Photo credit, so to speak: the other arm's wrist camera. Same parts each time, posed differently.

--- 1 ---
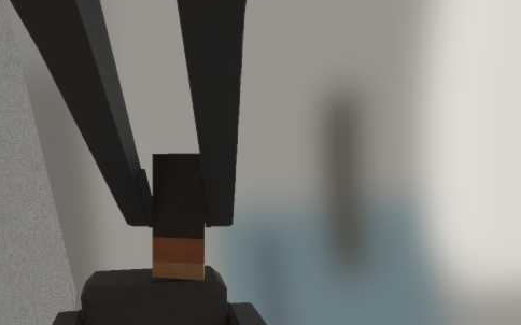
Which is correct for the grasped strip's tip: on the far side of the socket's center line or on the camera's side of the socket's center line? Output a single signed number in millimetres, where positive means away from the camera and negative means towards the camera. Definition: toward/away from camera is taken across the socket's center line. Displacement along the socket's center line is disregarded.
0

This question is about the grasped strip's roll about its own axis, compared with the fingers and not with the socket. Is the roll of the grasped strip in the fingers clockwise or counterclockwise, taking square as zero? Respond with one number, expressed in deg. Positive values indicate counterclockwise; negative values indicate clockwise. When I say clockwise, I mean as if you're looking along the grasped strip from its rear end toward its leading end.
-2.7

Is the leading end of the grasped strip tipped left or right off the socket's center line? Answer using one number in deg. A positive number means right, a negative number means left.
-2.7

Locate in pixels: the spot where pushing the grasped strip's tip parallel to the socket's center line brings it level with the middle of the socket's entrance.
[177, 279]

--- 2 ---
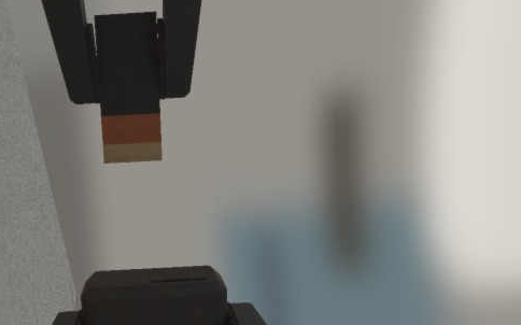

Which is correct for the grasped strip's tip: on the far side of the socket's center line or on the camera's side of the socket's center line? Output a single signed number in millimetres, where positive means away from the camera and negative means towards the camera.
-5

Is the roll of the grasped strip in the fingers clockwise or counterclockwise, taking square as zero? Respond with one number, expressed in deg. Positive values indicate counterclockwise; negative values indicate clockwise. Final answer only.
0.0

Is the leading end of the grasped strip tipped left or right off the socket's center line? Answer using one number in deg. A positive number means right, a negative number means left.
-0.4

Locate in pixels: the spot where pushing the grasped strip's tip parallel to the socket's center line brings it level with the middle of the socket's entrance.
[140, 288]

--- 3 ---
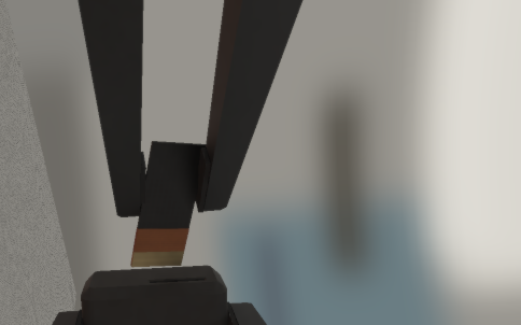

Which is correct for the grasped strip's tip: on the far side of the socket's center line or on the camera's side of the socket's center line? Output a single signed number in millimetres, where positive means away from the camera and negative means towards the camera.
-2

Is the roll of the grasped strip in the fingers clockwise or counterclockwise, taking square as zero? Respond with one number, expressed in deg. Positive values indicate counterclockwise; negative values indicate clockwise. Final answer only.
12.7

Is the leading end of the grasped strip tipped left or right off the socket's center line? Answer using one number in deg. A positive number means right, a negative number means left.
-12.6

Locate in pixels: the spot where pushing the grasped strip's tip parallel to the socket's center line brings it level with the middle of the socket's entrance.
[157, 283]

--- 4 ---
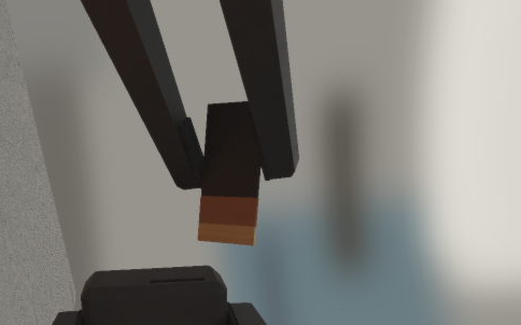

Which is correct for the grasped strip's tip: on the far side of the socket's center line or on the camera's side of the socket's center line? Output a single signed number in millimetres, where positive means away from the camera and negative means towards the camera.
-9

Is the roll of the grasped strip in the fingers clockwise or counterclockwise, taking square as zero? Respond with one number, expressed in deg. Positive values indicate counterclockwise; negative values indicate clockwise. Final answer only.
0.9

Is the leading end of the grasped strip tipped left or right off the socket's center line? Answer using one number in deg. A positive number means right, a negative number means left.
-5.7

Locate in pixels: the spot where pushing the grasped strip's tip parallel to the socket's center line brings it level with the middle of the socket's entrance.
[226, 292]

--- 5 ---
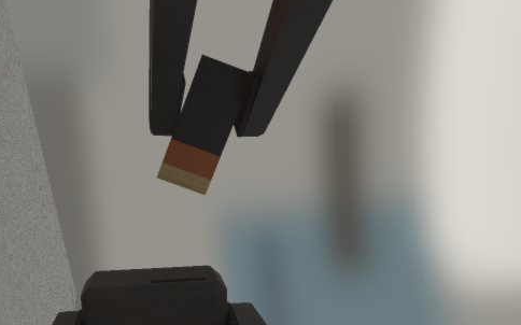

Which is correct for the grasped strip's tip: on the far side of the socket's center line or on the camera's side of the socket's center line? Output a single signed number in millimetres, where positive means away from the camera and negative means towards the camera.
7

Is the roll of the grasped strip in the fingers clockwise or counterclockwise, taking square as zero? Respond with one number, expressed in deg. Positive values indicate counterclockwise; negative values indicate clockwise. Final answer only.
-9.0

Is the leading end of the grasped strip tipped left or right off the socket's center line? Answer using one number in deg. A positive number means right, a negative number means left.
-23.1

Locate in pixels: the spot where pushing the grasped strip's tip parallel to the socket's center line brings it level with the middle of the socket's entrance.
[184, 270]
